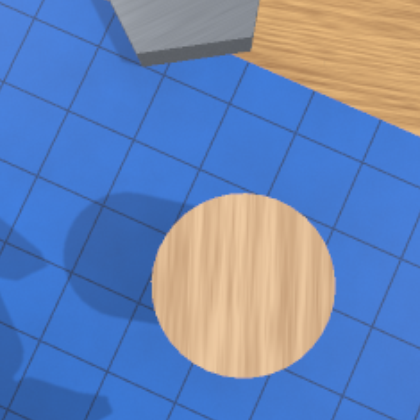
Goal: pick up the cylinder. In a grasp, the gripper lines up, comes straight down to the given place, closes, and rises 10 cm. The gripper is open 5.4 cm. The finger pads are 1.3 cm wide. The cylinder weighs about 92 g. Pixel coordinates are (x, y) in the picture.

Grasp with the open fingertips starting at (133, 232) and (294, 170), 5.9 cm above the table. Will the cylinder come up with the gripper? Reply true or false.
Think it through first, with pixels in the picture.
Way in: clear.
The fingers overlap it by 1.5 cm from their tips.
They meet a corner or a slope.
That's too steep for friction to hold.
Answer: false
